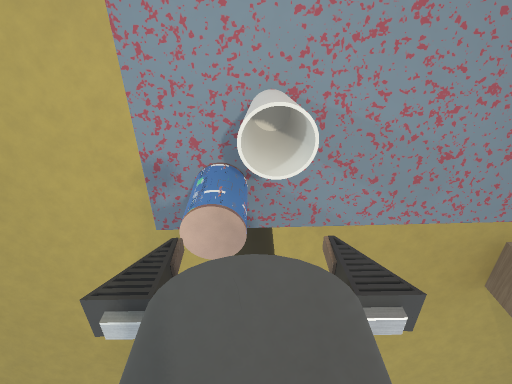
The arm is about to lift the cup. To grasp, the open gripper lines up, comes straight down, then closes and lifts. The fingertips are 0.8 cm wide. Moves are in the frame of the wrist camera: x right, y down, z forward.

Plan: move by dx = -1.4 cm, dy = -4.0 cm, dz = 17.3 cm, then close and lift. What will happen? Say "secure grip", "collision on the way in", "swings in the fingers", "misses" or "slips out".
misses

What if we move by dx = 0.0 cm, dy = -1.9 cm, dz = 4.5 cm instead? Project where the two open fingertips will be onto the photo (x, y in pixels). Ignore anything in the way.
[199, 204] and [308, 203]

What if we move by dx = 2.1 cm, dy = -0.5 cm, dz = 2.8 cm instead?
[227, 228] and [346, 226]

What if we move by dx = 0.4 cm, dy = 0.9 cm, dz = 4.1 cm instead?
[204, 246] and [315, 245]

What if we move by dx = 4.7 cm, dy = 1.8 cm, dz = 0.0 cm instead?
[273, 278] and [411, 276]

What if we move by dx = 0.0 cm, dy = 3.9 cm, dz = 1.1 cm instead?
[188, 309] and [318, 307]

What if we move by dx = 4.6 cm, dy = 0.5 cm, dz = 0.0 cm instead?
[271, 253] and [409, 251]

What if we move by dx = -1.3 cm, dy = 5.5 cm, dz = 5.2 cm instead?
[182, 310] and [288, 309]

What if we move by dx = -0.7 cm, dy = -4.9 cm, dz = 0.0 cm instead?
[170, 150] and [309, 148]
